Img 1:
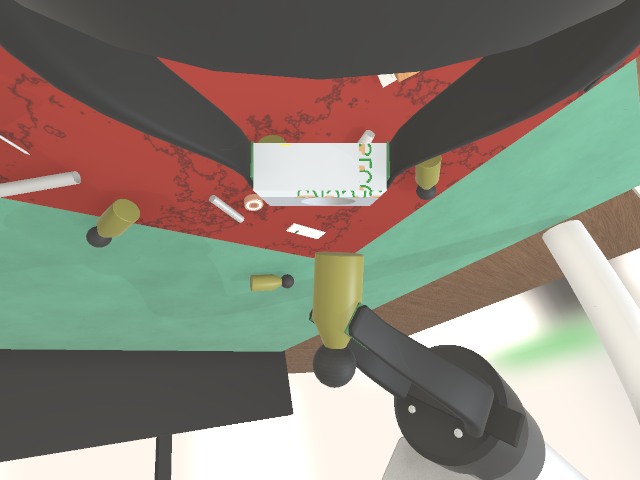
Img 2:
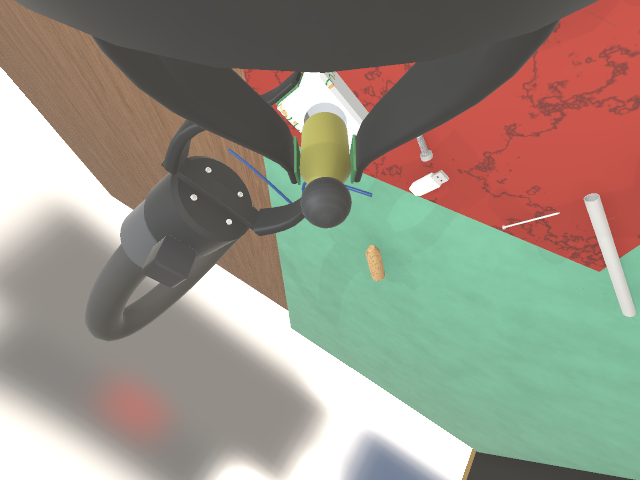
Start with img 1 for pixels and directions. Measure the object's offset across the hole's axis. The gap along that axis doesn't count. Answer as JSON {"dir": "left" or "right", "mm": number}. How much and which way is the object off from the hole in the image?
{"dir": "right", "mm": 5.3}

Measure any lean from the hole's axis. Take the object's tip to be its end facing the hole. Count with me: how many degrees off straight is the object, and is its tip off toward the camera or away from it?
3 degrees, toward the camera.

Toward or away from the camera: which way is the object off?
Away from the camera

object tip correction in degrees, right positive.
-3
